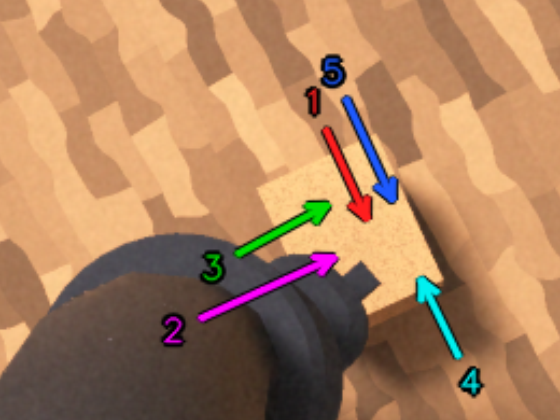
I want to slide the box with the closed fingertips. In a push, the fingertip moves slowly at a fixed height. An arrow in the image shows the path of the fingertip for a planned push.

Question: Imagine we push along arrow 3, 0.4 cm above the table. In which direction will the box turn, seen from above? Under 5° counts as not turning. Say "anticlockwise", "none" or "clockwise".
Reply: clockwise
